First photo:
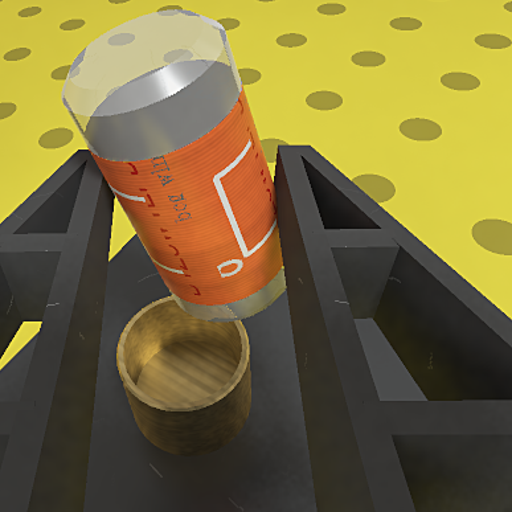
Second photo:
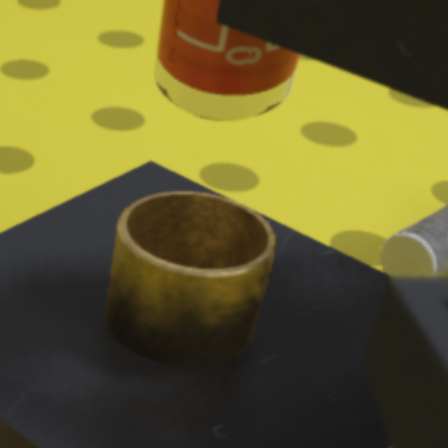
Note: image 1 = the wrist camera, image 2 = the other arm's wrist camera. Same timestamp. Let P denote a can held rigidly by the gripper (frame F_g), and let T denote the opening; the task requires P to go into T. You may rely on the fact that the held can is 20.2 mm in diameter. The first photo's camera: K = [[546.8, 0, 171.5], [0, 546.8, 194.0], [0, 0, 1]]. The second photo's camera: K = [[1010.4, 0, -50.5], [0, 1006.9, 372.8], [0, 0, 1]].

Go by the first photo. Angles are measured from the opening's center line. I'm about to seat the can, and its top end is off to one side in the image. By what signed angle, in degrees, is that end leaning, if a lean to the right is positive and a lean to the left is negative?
-13.2°
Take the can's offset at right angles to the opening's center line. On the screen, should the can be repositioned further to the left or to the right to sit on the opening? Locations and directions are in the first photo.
It should be repositioned further to the left.
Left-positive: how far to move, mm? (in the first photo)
10.3 mm
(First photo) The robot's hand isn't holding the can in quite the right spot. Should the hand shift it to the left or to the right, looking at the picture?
It should shift it to the left.
